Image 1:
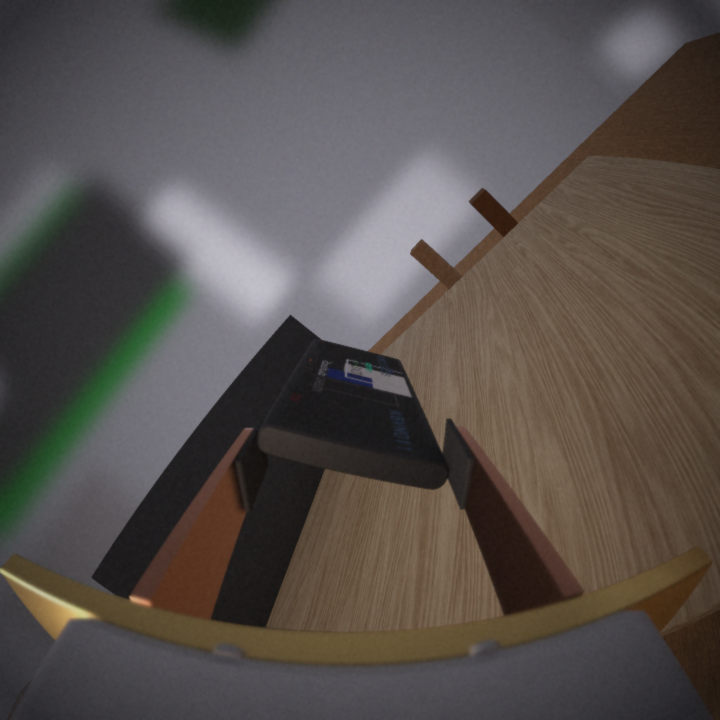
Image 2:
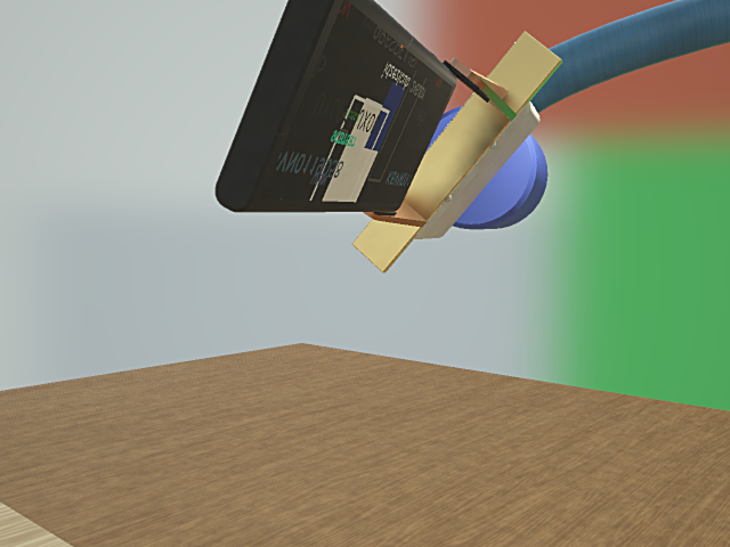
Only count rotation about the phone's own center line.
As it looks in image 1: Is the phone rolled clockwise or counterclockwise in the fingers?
clockwise
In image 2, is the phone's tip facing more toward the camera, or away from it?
toward
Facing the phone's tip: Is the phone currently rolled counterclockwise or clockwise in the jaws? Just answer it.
counterclockwise
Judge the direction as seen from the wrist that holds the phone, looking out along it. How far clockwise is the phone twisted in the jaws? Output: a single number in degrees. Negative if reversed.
15
